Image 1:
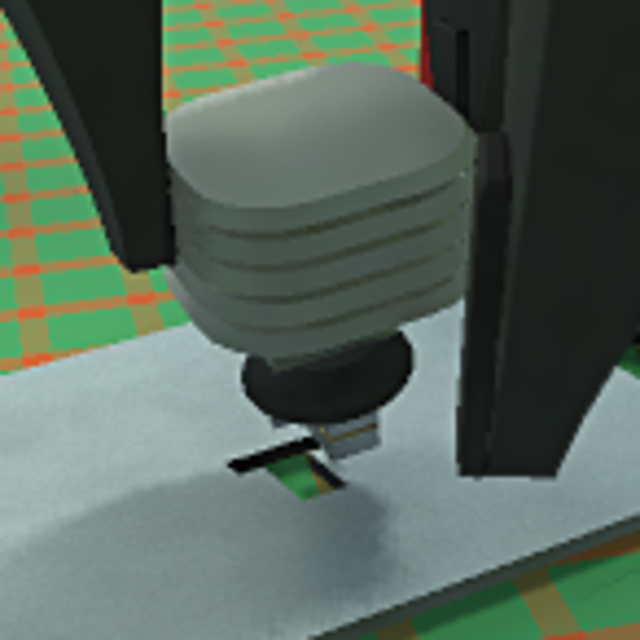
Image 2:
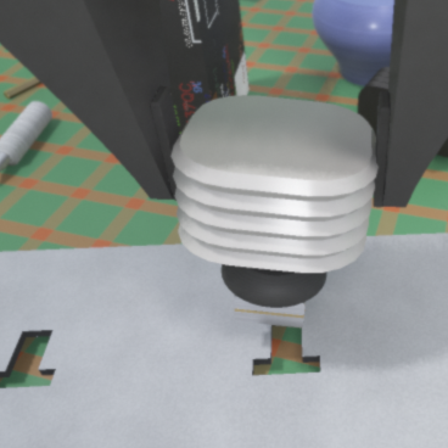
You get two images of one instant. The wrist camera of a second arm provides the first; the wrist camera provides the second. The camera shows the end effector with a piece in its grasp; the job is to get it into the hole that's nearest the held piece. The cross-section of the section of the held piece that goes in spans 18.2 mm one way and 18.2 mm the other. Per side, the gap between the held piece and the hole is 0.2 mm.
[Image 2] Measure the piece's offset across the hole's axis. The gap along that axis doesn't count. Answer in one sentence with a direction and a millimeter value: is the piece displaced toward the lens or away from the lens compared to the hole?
It is displaced 7.4 mm away from the lens.
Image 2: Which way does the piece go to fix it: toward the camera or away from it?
Toward the camera, 7.4 mm.
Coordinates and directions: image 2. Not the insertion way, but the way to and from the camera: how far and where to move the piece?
7.4 mm closer to the camera
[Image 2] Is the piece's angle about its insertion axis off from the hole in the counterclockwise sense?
No.
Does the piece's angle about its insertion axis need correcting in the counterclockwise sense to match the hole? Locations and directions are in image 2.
Yes.
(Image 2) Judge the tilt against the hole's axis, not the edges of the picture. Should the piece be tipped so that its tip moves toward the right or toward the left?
Its tip should move toward the right.
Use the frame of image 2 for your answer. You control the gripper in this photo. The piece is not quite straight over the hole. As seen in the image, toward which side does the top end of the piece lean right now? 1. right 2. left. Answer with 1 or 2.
1
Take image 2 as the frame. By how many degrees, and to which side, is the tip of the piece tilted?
6° to the left
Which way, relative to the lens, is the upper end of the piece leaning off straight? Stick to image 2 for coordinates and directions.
Away from the lens
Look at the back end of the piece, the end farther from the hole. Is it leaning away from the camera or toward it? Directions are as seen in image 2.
Away
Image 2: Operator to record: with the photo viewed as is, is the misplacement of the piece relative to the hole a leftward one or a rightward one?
Leftward
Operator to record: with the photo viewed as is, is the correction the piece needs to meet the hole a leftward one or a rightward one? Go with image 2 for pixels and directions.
Rightward
